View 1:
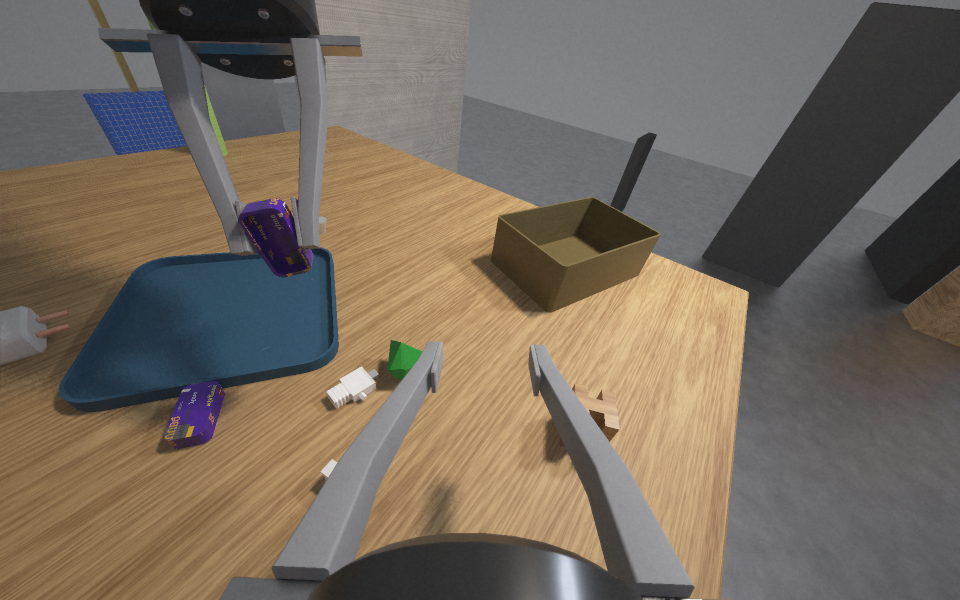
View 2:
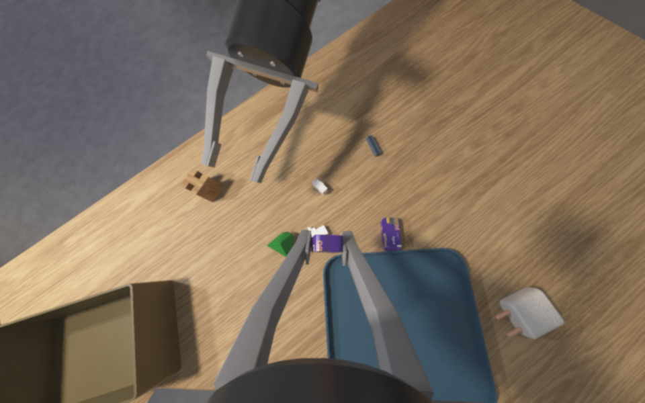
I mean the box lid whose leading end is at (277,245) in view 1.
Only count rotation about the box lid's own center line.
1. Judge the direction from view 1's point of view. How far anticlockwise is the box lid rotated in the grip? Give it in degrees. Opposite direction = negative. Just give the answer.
8.4
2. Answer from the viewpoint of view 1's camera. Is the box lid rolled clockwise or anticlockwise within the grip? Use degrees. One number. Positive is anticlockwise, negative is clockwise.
8.4
